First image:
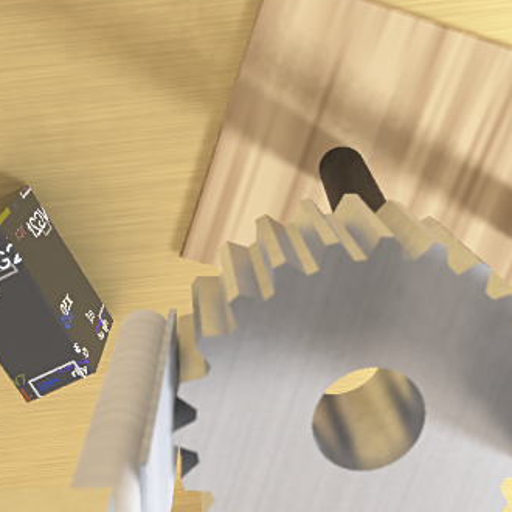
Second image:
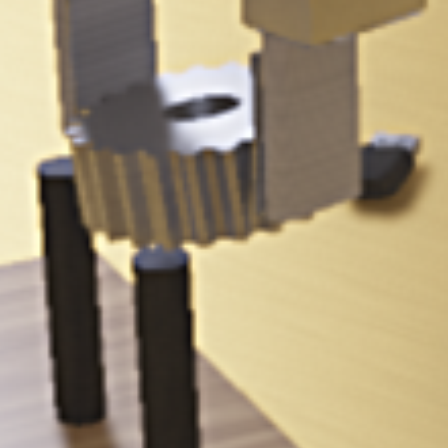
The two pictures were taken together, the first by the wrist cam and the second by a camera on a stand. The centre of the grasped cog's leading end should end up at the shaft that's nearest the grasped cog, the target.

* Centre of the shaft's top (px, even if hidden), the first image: [388, 275]
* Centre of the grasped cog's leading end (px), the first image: [337, 350]
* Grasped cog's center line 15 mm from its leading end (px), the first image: [365, 411]
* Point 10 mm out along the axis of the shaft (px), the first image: [402, 306]
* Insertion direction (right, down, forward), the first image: [-0.03, -0.29, 0.96]
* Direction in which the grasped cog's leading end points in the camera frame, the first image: [-0.13, -0.23, 0.96]
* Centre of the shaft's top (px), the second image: [161, 256]
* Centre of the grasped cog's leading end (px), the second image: [217, 197]
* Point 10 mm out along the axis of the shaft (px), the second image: [158, 205]
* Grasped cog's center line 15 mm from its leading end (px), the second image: [203, 117]
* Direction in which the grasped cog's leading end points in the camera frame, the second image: [0.13, 0.91, 0.40]
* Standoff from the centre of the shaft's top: 12.6 mm
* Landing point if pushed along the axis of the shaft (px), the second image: [220, 263]
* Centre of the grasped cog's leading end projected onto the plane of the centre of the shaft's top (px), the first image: [326, 306]
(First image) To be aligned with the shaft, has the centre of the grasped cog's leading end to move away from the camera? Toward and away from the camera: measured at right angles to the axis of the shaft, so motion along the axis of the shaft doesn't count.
No
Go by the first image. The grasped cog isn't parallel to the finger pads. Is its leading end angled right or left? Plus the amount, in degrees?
Left, 6°
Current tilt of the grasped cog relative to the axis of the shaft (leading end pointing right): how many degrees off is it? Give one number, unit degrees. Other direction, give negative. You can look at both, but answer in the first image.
-7
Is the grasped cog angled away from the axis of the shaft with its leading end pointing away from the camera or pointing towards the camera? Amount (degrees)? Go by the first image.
Away, 1°
